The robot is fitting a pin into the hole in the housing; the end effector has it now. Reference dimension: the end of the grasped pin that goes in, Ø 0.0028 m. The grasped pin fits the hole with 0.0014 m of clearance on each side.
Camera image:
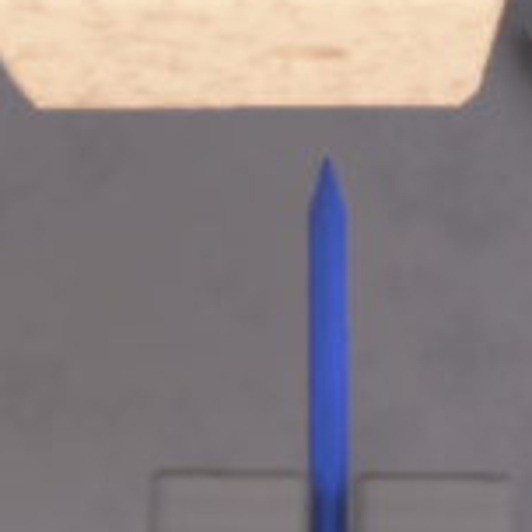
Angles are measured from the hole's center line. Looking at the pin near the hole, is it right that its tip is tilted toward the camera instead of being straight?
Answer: No
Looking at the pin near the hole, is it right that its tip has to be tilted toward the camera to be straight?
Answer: Yes
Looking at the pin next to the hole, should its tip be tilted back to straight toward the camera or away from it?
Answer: Its tip should be tilted back toward the camera.
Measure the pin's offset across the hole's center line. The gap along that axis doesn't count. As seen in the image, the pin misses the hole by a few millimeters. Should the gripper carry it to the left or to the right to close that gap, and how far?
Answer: To the left, 1.5 mm
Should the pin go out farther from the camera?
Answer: No
